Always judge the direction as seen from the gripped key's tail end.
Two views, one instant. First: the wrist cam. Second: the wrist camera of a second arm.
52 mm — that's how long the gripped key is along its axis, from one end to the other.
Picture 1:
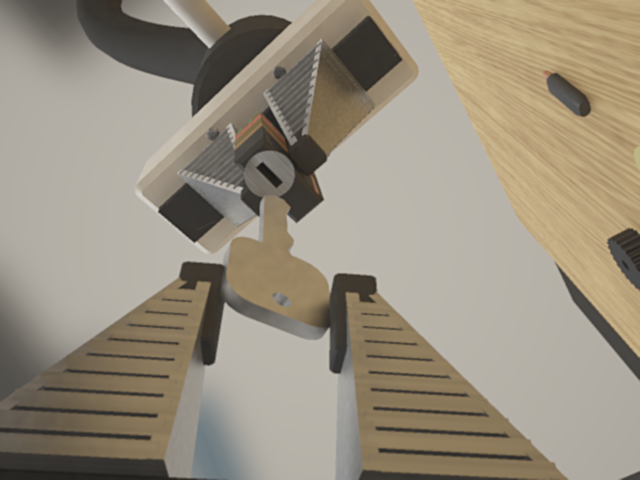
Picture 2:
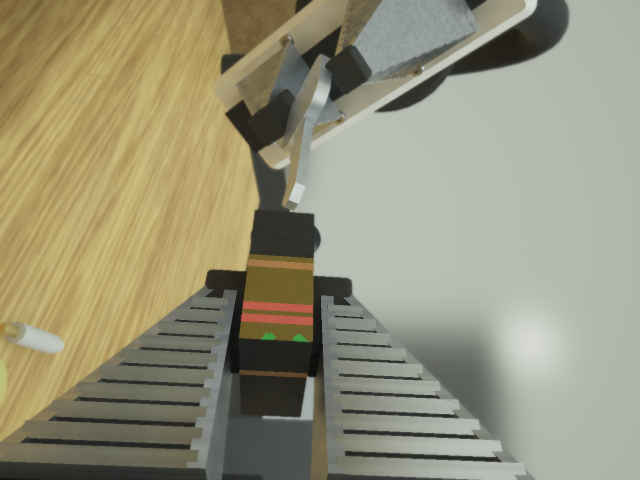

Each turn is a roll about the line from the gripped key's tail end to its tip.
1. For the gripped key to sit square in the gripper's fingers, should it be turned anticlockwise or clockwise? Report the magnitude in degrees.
anticlockwise, 23.1°

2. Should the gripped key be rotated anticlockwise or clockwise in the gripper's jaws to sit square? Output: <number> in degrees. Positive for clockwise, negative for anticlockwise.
-23.1
